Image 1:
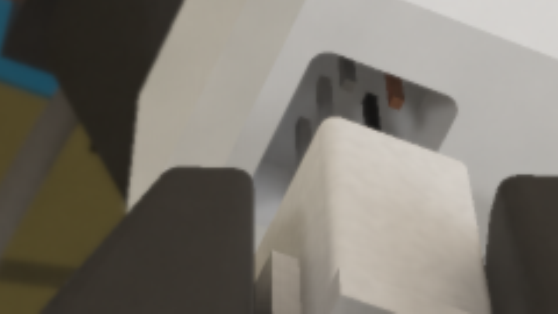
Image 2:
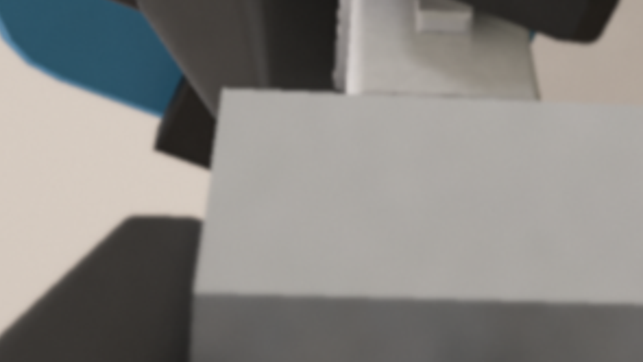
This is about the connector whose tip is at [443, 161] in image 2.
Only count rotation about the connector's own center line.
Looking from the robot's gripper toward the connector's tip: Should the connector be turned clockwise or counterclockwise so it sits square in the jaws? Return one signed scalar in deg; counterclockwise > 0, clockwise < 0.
20
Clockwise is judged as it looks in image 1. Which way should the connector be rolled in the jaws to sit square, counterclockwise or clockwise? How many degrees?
20 degrees counterclockwise
